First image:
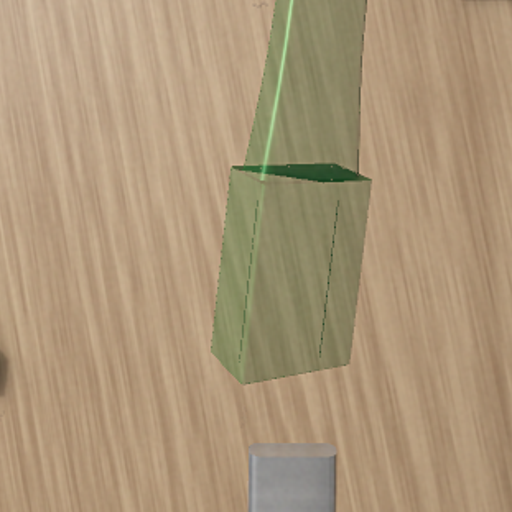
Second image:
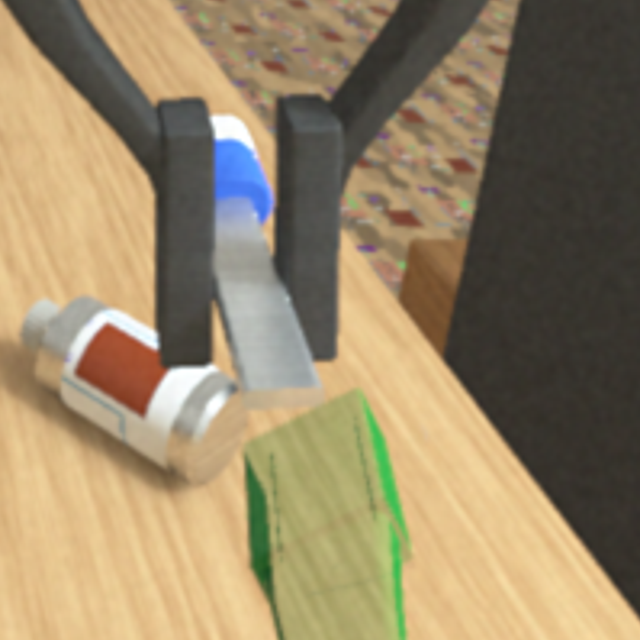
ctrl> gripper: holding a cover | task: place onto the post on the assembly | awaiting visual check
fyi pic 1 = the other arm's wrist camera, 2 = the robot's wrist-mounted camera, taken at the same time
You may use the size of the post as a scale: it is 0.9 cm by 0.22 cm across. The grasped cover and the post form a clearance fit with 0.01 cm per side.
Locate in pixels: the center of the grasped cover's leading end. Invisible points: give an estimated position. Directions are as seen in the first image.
(280, 359)

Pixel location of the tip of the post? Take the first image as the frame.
(292, 449)

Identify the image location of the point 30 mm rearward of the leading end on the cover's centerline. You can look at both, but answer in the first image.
(314, 63)

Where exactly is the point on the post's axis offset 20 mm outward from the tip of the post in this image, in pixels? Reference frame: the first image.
(294, 257)

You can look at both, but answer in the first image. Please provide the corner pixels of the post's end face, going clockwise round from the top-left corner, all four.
(248, 442), (333, 442), (338, 456), (250, 456)

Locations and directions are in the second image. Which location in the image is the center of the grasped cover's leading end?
(313, 440)

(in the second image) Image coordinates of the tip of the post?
(283, 398)

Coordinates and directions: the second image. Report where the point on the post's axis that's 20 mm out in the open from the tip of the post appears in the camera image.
(318, 508)

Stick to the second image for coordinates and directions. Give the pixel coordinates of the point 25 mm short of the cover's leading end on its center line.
(337, 606)

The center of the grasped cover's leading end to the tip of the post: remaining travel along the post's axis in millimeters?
9.8 mm

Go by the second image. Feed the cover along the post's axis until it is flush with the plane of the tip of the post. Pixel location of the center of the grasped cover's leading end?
(296, 391)

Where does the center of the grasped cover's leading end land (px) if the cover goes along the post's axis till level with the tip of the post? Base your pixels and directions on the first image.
(279, 454)

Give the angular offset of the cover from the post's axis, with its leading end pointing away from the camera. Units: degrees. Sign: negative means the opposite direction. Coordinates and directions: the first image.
-1

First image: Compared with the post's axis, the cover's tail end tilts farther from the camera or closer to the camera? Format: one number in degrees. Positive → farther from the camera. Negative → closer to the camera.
1

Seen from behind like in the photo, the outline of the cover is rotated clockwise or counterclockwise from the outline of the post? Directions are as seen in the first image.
counterclockwise

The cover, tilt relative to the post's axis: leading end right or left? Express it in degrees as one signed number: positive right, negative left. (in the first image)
-6

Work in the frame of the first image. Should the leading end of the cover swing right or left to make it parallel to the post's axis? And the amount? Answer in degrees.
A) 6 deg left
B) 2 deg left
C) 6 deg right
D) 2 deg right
C

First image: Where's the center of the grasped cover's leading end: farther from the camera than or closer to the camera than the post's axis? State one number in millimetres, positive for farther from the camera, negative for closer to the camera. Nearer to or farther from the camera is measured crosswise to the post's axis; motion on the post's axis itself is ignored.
-0.9
